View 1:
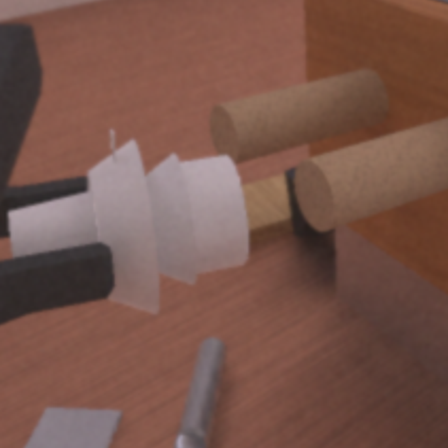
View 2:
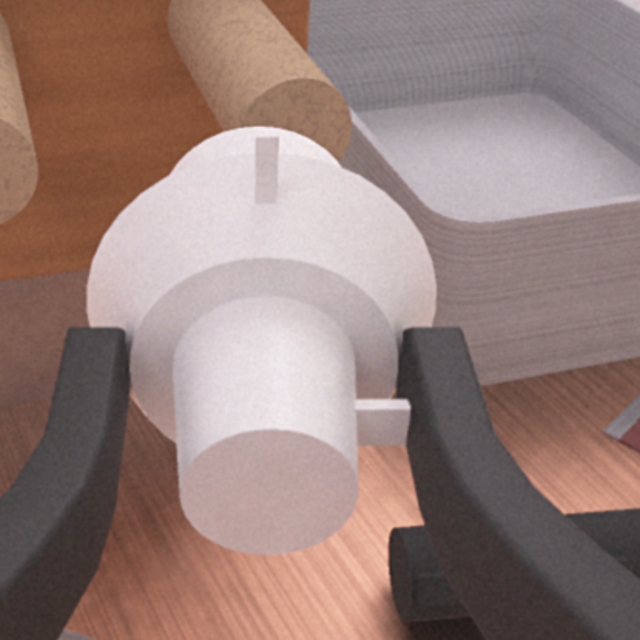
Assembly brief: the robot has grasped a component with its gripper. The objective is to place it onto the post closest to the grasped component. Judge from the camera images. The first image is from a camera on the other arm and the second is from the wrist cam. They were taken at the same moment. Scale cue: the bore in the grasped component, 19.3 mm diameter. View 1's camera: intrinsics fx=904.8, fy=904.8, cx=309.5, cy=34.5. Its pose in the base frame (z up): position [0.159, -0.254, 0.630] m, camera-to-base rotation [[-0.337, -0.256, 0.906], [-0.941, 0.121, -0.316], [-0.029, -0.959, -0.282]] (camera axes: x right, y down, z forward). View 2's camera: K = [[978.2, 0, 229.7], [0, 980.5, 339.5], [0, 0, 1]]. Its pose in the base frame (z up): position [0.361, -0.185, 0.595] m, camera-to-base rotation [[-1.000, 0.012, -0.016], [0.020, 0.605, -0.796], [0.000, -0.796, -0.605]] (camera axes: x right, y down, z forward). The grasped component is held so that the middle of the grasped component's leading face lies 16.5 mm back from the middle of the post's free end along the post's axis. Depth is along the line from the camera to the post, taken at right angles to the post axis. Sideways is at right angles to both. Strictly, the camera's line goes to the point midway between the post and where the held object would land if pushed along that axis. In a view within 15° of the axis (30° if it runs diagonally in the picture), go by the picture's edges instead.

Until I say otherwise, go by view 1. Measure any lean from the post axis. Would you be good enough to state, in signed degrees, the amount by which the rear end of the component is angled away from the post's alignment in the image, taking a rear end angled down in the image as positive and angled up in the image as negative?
-7.2°
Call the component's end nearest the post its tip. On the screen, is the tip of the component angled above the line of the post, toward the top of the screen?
No
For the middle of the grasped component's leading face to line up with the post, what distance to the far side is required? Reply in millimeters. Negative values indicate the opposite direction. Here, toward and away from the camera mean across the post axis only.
-10.6
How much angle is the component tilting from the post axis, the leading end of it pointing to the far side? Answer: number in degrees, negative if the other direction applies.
-12.5
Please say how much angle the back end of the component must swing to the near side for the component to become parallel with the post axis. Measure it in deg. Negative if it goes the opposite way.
+12.5
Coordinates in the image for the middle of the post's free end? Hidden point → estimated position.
(313, 195)
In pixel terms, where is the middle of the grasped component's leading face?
(234, 209)
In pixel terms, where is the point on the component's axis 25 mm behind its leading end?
(131, 227)
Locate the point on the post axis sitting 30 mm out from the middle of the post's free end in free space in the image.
(203, 231)
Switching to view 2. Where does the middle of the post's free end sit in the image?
(295, 135)
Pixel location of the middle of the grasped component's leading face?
(257, 216)
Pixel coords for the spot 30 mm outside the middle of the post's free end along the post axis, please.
(366, 237)
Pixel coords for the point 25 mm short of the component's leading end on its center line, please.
(261, 325)
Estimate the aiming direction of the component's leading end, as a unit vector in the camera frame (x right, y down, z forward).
[0.00, -0.60, 0.80]
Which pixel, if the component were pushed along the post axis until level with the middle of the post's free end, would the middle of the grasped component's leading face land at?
(227, 162)
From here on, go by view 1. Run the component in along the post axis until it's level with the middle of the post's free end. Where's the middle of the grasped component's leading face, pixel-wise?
(291, 191)
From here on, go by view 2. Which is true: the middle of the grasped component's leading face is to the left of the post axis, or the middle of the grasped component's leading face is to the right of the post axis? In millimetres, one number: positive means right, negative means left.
-10.7
